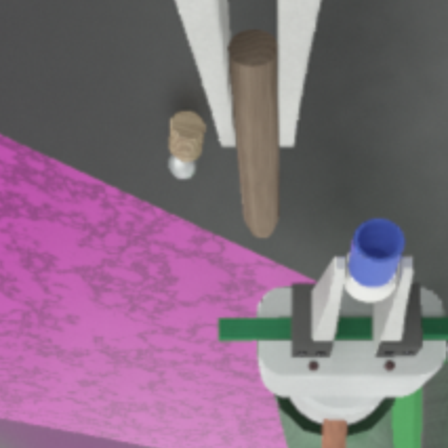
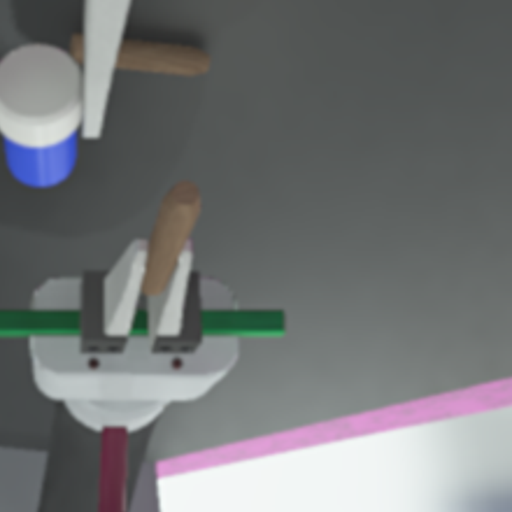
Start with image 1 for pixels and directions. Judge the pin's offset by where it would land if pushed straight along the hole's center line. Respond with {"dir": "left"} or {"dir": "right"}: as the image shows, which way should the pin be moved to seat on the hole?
{"dir": "right"}
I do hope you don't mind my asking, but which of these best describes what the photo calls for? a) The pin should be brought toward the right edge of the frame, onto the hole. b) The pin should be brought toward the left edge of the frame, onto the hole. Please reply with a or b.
a
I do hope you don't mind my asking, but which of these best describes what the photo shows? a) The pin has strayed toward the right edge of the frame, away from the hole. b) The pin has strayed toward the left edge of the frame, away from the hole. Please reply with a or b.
b
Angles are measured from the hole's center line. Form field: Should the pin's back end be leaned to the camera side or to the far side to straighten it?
The back end should be leaned 3° to the camera side.
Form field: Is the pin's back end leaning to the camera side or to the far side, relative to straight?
The back end leans 3° to the far side.
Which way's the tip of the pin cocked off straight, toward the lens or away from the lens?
Toward
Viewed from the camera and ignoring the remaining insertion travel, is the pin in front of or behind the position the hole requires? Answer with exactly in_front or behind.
in_front
